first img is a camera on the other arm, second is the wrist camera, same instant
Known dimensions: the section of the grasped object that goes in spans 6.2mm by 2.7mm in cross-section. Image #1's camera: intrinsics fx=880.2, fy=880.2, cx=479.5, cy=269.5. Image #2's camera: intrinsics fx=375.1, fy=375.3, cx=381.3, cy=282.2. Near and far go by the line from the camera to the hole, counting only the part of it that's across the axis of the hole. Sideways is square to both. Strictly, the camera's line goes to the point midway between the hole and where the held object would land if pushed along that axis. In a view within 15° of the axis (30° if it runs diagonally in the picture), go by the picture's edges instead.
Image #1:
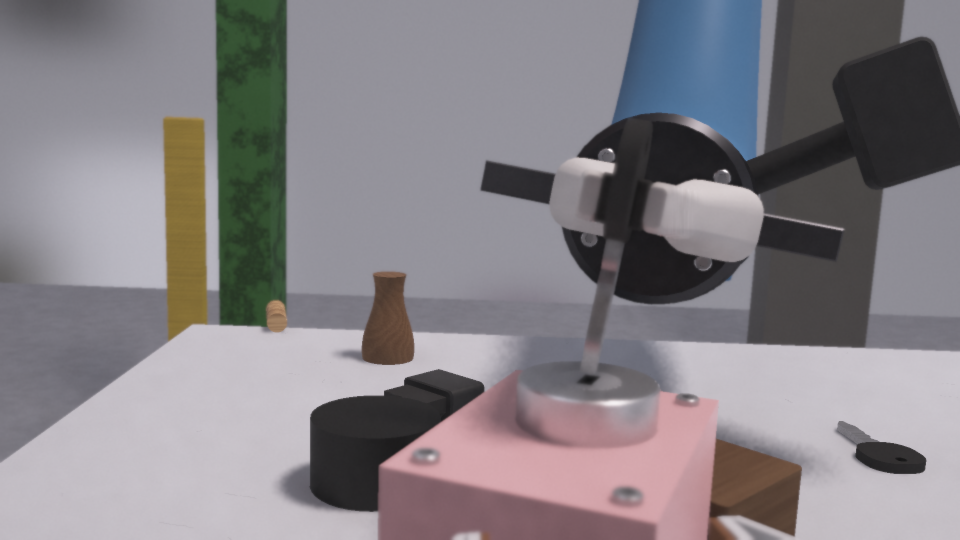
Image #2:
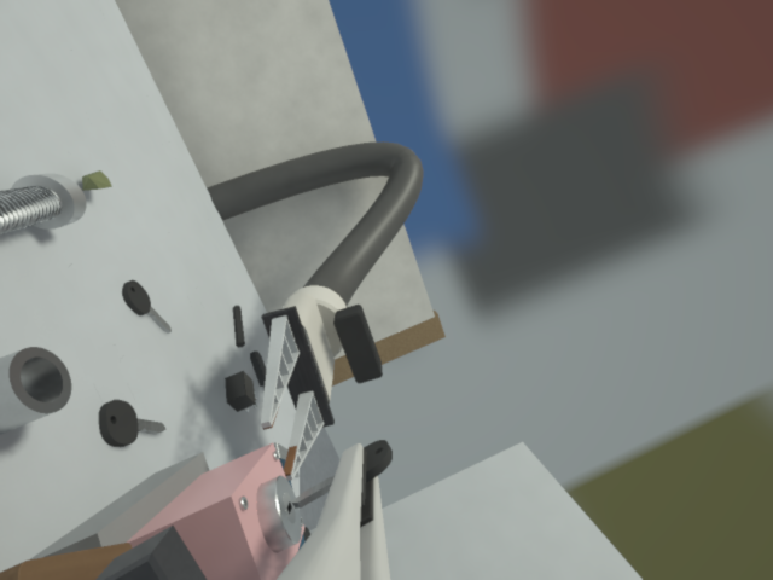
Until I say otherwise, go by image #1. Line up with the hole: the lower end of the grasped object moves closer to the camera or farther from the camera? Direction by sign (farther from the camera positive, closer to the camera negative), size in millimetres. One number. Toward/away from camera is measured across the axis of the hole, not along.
1.2

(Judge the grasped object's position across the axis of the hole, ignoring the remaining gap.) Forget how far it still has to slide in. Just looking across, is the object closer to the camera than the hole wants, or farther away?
closer

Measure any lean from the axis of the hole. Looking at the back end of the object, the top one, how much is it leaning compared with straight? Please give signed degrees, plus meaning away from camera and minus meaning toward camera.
+5°

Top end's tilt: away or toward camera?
away

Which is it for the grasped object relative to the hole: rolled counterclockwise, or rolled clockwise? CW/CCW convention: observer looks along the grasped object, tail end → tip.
counterclockwise

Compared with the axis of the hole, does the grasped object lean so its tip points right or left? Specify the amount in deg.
left, 8°

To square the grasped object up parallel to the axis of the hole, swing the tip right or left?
right
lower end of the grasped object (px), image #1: (587, 372)
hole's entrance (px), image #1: (588, 380)
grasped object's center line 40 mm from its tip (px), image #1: (634, 154)
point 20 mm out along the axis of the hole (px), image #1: (594, 272)
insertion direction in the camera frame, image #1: [-0.04, 0.99, 0.17]
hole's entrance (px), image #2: (289, 507)
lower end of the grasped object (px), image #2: (294, 504)
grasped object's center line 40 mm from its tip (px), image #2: (377, 456)
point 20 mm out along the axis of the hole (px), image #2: (334, 486)
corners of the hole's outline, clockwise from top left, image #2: (289, 500), (292, 507), (289, 515), (286, 508)
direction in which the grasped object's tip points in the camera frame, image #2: [-0.87, 0.50, 0.00]
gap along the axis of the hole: 1.8 mm
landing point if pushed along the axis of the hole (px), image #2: (289, 506)
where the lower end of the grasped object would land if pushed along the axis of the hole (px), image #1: (587, 381)
